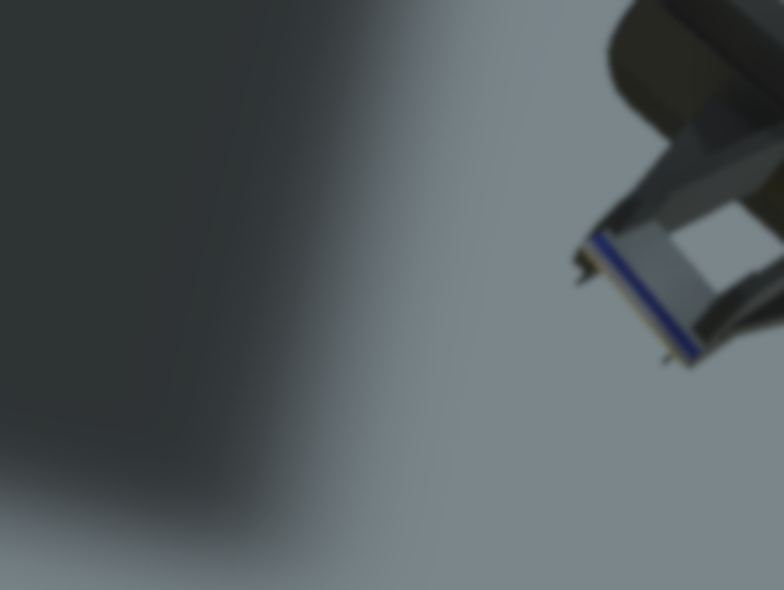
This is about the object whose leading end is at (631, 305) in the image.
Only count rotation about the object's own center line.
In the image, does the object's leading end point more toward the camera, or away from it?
toward
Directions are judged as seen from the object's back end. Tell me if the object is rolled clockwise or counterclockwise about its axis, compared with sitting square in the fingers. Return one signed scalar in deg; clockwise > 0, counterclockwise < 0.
-9
